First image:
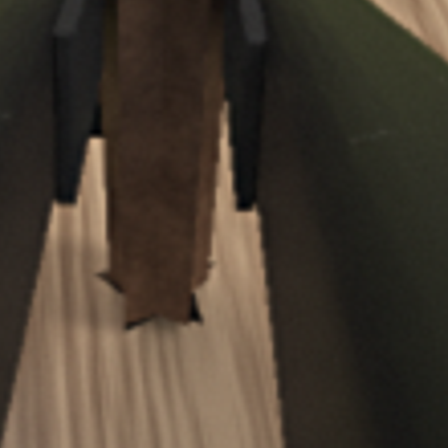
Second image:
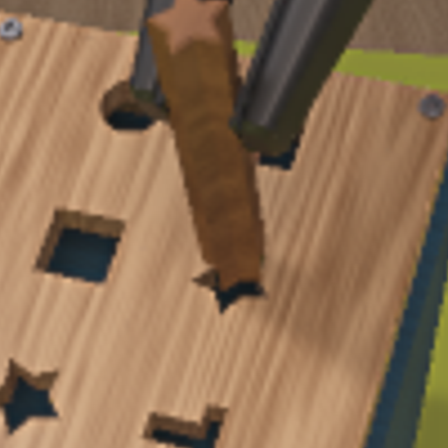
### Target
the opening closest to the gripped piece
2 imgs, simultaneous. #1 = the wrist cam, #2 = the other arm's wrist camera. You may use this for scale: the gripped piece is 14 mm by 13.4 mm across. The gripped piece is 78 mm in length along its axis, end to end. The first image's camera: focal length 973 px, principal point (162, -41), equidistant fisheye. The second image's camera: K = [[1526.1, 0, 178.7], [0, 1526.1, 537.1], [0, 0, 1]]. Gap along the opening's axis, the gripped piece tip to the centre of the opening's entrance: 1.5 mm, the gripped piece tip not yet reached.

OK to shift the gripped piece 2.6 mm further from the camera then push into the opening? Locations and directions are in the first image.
No. Turn the gripped piece 8.2° anticlockwise, as seen from its tail end. Then make that move, and slide it straight in.
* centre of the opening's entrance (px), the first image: (158, 284)
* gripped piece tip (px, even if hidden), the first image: (157, 293)
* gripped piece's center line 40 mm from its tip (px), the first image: (162, 82)
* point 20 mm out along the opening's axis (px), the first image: (156, 195)
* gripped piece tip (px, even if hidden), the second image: (237, 264)
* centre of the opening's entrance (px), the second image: (232, 277)
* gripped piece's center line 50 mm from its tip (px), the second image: (209, 120)
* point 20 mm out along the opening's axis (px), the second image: (225, 225)
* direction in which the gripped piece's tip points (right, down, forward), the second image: [0.14, 0.35, 0.93]
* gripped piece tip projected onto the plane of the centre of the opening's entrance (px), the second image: (237, 268)
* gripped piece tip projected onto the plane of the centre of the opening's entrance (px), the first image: (158, 299)

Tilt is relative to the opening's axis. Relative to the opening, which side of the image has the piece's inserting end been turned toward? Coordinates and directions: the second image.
Right
